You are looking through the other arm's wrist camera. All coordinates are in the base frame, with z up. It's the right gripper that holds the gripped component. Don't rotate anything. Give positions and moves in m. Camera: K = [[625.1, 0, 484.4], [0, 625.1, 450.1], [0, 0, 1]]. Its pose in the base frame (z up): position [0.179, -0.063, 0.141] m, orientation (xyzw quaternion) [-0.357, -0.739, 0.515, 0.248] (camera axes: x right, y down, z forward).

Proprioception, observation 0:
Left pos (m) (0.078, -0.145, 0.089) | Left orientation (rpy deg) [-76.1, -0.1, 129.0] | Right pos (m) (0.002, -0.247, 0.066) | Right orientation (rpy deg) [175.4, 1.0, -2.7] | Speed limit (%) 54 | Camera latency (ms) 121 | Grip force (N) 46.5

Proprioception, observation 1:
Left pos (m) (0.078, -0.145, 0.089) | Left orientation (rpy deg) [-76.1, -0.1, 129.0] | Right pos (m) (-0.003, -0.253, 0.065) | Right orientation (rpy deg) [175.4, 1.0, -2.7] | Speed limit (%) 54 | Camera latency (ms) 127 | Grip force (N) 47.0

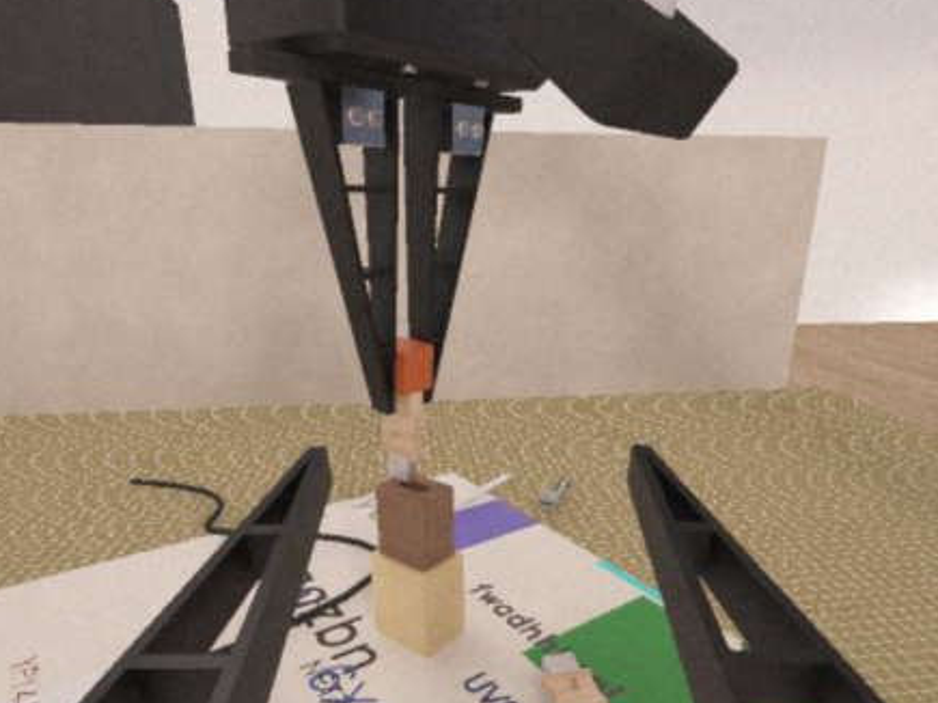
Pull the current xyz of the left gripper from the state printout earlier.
(0.078, -0.145, 0.089)

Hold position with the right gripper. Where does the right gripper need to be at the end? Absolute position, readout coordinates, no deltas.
(-0.003, -0.253, 0.065)
